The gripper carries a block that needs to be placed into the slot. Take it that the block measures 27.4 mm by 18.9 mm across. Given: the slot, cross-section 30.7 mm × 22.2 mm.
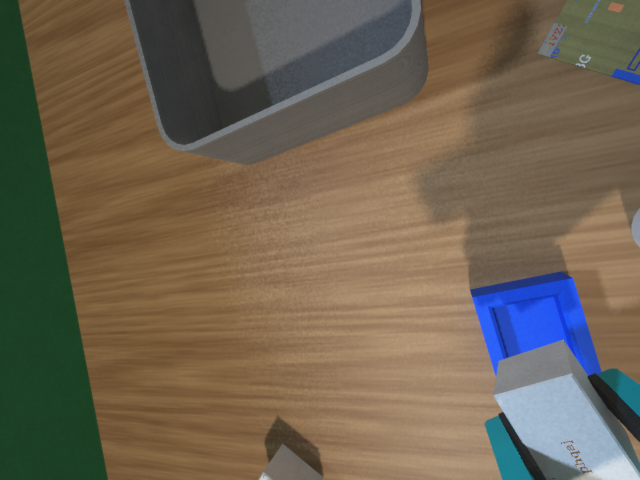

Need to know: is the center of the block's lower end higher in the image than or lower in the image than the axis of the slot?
lower
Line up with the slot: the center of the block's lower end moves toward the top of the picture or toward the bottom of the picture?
up
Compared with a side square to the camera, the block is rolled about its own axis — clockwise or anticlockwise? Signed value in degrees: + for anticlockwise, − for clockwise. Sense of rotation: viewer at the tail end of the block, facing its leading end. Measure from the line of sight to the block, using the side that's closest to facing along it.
23
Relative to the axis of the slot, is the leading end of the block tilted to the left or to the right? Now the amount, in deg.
right, 11°
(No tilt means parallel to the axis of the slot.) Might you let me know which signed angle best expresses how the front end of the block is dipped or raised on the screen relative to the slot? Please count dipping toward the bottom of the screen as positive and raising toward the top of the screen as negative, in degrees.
-2°
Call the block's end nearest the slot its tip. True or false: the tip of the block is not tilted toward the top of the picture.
False
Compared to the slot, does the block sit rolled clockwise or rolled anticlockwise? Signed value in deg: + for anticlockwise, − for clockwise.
16
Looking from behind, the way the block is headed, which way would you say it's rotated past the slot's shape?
Counterclockwise.
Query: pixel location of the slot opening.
(536, 342)
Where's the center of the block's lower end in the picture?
(557, 392)
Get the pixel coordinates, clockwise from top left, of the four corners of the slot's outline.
(492, 308), (558, 297), (583, 378), (515, 385)
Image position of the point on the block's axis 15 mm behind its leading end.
(562, 421)
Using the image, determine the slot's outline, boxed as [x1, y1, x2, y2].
[492, 297, 583, 385]
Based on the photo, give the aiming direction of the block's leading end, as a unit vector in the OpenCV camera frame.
[0.53, -0.12, 0.84]
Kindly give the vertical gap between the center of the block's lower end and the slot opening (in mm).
30.5 mm
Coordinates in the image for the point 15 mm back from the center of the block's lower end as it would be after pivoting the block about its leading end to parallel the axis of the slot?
(575, 422)
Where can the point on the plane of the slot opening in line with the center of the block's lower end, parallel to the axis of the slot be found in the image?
(532, 351)
